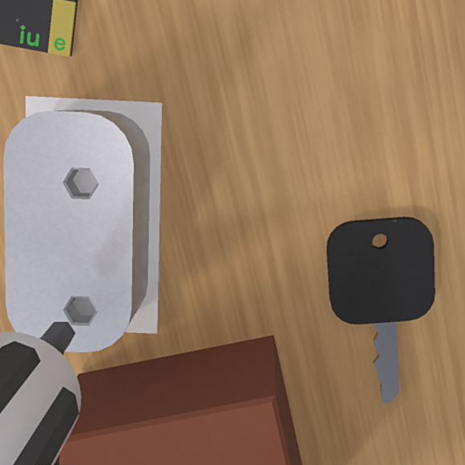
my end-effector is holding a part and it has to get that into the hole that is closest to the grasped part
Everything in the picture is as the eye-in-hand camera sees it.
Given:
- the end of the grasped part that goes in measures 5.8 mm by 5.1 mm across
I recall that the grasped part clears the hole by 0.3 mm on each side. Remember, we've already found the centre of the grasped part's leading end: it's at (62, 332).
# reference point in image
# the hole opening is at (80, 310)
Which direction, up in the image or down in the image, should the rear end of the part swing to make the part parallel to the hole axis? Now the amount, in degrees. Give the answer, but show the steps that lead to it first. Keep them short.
Tip at (62, 332)
30 mm back along its center line: (18, 388)
If it were straight, that would be at (18, 382)
The difference has a component of 6.2 px down in the image
At about 5.53 px/mm, that's 6.2 / 5.53 = 1.1 mm
Its rear end leans asin(1.1 / 30) = 2° that way, so its tip points up in the image
Answer: up, 2°
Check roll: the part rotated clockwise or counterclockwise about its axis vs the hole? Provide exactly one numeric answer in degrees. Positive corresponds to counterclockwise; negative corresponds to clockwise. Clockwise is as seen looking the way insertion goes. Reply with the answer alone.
+3
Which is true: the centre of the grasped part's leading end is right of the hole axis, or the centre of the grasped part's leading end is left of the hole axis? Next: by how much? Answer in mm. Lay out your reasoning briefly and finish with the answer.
Tip at (62, 332), hole at (80, 310)
Gap along the axis ≈ 10.1 mm
Pushed straight in, it lands at (73, 319)
Its miss has a component of 7.3 px left
Scale that way ≈ 4.53 px/mm
Offset = 7.3 / 4.53 = 1.6 mm
Answer: left, 1.6 mm
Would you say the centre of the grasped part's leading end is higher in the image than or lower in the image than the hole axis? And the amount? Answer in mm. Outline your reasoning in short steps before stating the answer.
Tip at (62, 332), hole at (80, 310)
Gap along the axis ≈ 10.1 mm
Pushed straight in, it lands at (73, 319)
Its miss has a component of 8.7 px down in the image
Scale that way ≈ 4.37 px/mm
Offset = 8.7 / 4.37 = 2.0 mm
Answer: lower, 2.0 mm
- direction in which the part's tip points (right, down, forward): [-0.02, -0.22, 0.98]
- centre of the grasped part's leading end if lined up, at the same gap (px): (69, 323)
